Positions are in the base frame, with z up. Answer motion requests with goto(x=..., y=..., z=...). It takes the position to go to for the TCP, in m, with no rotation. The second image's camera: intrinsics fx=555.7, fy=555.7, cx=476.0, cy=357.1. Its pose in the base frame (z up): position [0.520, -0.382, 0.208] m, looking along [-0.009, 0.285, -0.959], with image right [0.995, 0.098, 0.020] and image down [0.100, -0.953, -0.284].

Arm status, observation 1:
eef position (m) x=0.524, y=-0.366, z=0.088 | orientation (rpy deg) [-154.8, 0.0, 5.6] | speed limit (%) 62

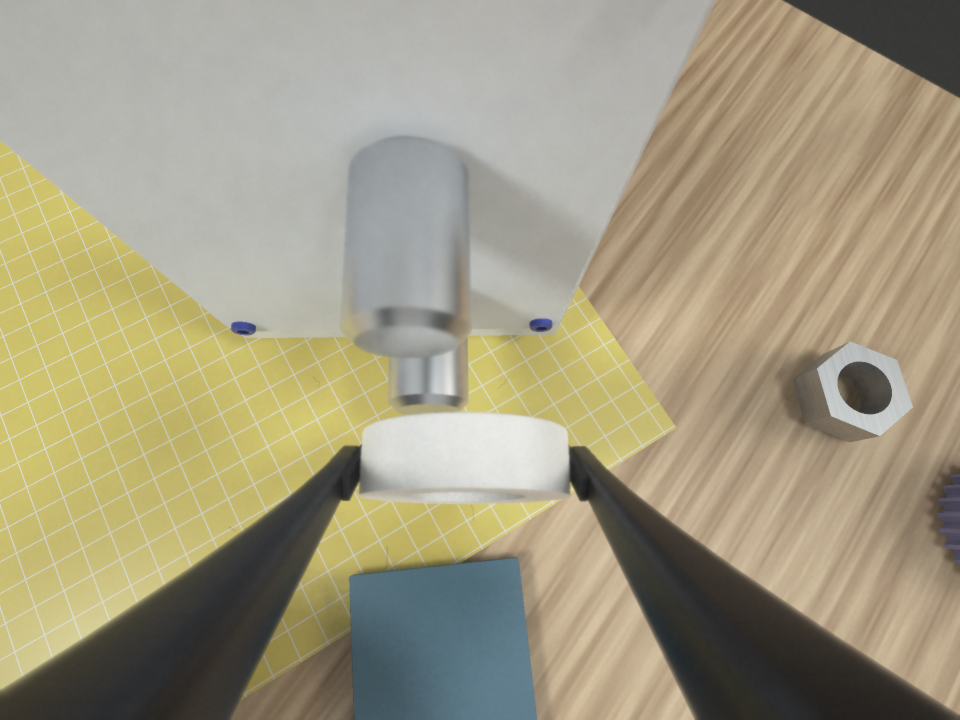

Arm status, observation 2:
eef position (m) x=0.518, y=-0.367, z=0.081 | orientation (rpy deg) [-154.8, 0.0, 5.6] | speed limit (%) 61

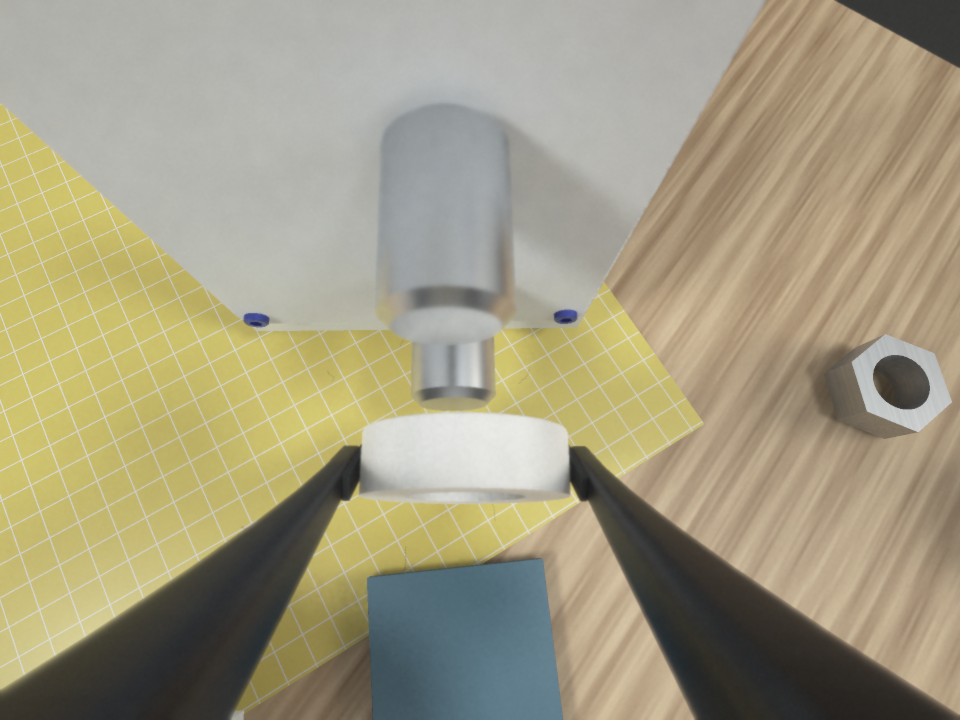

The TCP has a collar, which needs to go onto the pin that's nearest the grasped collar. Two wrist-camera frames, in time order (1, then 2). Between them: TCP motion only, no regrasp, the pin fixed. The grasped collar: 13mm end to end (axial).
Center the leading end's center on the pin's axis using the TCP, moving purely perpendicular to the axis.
goto(x=0.515, y=-0.367, z=0.078)
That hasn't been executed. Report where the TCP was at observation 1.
x=0.524, y=-0.366, z=0.088
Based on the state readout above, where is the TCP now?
x=0.518, y=-0.367, z=0.081
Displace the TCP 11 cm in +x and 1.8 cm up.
goto(x=0.628, y=-0.367, z=0.099)
